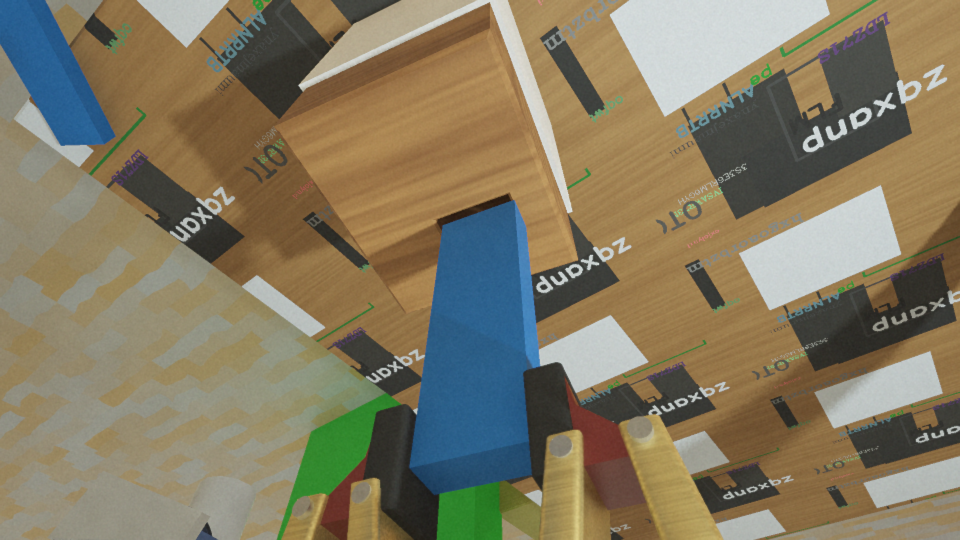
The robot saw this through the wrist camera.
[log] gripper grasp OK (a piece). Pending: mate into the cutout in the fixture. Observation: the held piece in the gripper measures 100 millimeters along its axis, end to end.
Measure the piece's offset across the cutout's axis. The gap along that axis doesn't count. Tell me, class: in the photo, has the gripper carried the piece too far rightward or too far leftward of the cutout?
It has carried it too far rightward.

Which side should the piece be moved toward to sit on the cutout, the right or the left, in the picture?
left

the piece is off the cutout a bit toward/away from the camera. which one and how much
toward, 1 mm

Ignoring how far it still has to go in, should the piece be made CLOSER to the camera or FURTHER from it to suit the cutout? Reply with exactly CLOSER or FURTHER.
FURTHER

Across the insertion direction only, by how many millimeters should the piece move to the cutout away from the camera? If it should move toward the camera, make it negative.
+1 mm
